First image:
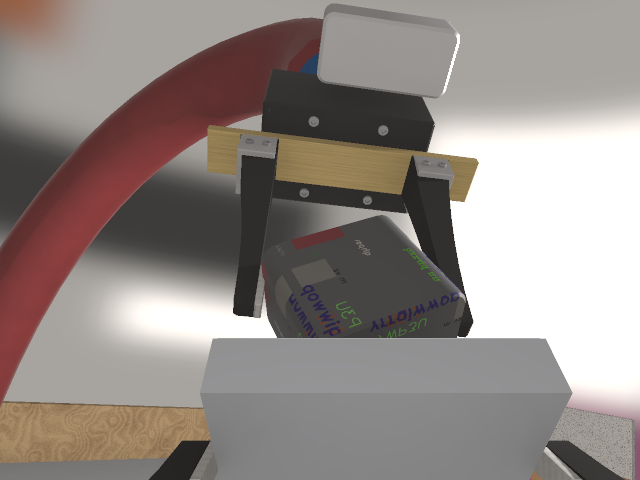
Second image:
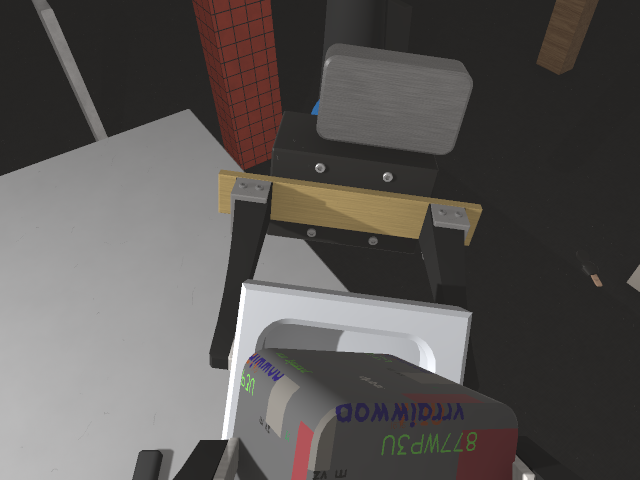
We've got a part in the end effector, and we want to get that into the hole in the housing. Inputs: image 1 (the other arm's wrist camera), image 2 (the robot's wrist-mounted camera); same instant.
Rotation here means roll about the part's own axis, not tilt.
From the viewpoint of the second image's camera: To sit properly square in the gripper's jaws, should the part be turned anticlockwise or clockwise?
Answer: anticlockwise
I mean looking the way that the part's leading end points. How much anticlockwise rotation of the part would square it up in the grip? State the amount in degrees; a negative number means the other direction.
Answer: 9
